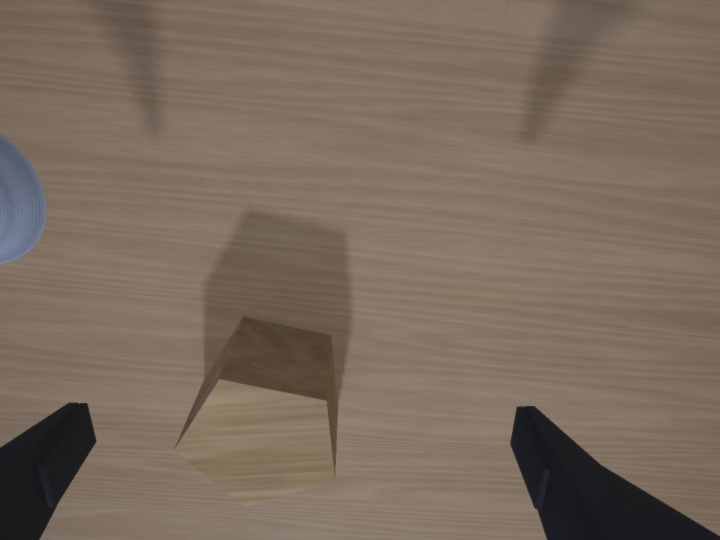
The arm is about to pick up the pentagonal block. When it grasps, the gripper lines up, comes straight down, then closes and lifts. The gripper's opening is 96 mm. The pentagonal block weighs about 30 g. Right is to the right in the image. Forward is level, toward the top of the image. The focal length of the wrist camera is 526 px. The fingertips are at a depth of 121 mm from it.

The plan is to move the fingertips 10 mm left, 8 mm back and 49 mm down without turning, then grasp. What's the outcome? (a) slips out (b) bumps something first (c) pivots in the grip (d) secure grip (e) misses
d

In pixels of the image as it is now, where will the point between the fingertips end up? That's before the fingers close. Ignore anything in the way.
[287, 340]

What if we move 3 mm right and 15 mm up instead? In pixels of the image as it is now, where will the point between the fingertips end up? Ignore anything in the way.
[310, 472]

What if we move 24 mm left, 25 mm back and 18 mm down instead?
[228, 449]
